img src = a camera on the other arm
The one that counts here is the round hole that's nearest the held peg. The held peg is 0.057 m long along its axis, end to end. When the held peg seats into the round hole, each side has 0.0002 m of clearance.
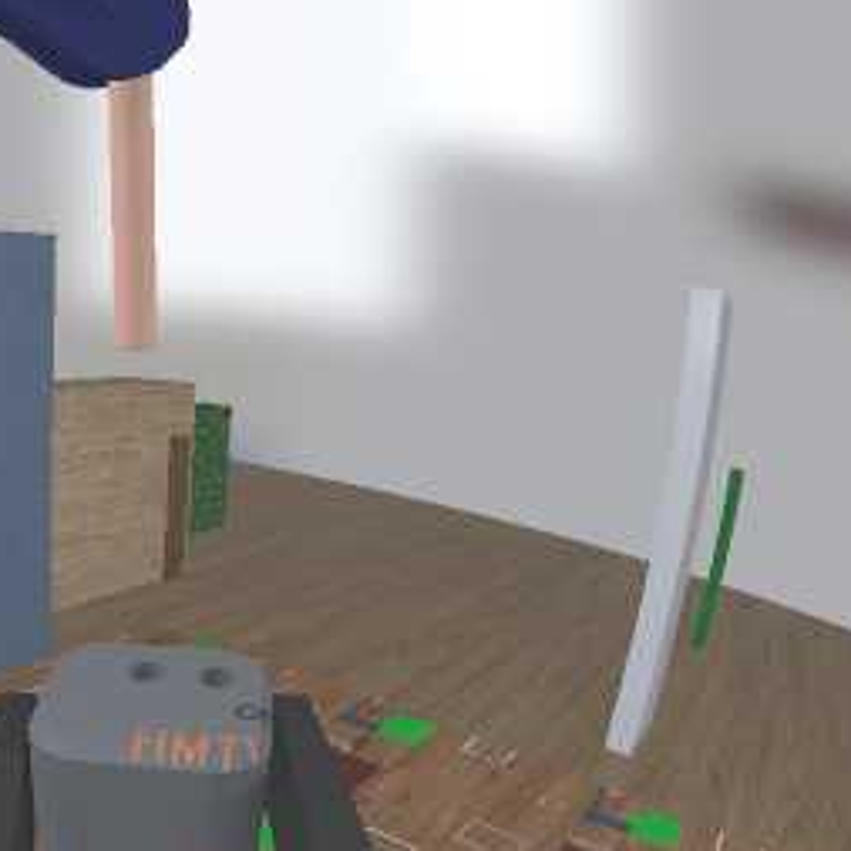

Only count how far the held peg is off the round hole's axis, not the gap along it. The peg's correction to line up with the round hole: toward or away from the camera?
Toward
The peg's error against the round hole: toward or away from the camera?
Away
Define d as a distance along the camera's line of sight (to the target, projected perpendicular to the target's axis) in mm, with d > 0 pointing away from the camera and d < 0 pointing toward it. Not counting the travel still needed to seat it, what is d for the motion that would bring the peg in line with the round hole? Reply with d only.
-2.3
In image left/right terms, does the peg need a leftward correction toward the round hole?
No
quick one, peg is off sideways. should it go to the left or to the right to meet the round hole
to the right
